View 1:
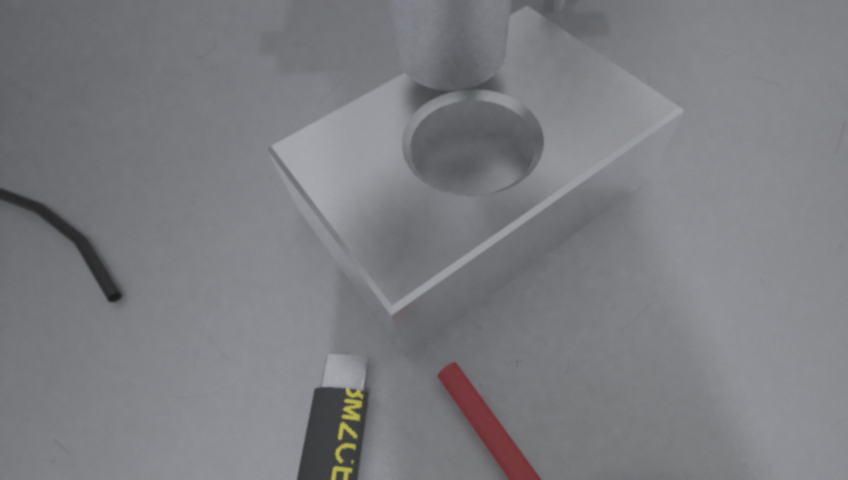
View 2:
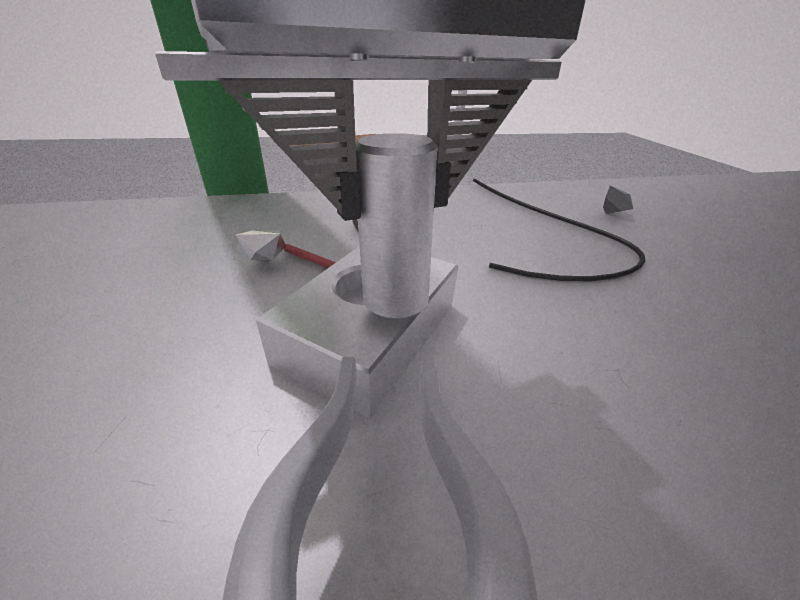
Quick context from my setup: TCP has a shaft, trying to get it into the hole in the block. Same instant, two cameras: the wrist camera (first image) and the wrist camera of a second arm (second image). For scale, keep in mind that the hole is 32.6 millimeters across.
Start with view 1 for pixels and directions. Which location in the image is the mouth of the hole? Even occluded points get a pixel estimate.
(472,139)

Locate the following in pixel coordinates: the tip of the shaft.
(451,56)

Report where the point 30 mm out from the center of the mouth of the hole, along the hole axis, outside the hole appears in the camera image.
(472,38)

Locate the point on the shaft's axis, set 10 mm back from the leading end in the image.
(451,25)

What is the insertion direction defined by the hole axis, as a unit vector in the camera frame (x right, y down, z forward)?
[0.07, 0.51, 0.85]

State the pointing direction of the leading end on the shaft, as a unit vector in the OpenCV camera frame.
[0.05, 0.47, 0.88]

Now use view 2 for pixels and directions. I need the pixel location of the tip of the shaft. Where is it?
(396,301)

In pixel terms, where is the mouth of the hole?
(367,283)

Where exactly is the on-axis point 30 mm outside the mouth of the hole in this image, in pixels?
(366,230)

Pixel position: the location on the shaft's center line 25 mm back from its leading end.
(395,252)

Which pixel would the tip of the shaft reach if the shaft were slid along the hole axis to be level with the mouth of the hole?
(395,310)

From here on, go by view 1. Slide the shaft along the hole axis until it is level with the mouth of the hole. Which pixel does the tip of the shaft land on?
(452,71)

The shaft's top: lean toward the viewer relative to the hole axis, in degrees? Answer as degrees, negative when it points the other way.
3

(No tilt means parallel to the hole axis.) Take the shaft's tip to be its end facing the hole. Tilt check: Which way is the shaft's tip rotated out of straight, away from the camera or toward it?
The tip is rotated 3° away from the camera.

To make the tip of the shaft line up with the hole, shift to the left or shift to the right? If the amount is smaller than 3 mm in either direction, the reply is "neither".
Right

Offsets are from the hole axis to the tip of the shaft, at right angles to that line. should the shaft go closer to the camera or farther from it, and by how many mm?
closer to the camera, 25.8 mm

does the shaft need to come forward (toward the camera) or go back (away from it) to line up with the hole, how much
forward, 25.8 mm

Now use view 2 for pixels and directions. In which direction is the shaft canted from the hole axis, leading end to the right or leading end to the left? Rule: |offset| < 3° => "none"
none

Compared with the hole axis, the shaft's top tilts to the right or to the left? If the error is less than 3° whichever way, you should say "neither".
neither

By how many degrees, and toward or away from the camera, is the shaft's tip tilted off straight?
2 degrees, toward the camera.

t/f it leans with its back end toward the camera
false
